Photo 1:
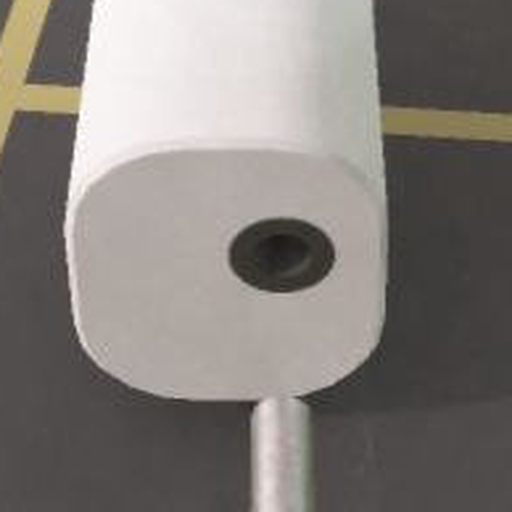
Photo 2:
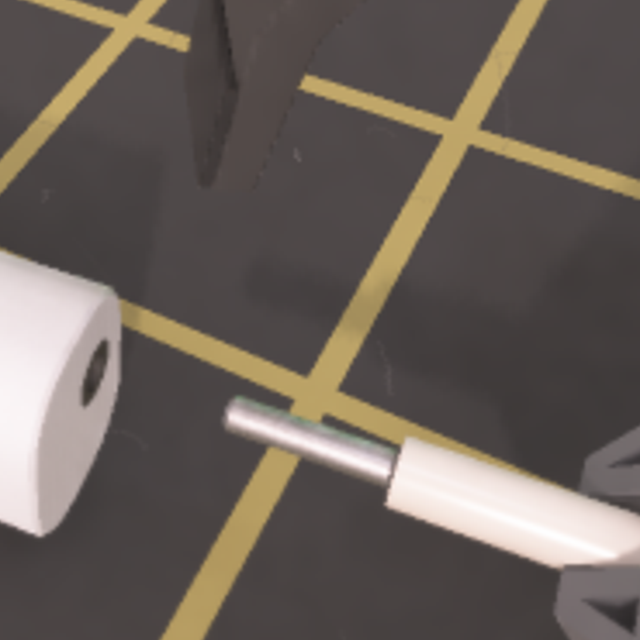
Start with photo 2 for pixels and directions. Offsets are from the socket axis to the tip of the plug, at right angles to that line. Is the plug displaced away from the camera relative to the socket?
No
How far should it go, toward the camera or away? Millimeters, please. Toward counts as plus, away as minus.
-1.3 mm
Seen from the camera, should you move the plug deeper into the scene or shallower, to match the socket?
Deeper
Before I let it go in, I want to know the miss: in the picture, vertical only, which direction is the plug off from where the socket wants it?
Up
